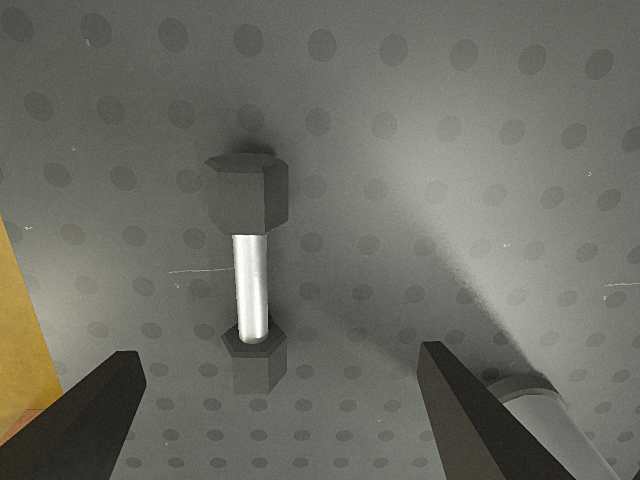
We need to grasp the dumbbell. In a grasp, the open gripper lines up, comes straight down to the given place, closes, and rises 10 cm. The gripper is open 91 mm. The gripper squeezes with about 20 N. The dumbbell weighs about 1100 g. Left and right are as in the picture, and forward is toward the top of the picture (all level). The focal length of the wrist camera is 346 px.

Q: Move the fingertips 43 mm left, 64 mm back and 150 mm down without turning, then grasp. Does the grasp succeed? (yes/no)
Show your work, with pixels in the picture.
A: Open fingertips: (186, 286) and (301, 283)
Their height above the table: 18 mm
Way in: clear.
The fingers overlap it by 18 mm from their tips.
Width at the pads: 24 mm
Once gripped, the pads press on it head-on.
Weight: about 1100 g
Center of mass: (251, 282), 5 mm horizontally from the middle of where it's gripped
The pads can hold that.
Answer: yes

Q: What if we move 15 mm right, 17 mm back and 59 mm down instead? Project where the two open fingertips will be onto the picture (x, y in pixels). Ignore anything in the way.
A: (231, 303) and (410, 298)

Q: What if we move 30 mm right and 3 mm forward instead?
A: (234, 357) and (509, 348)
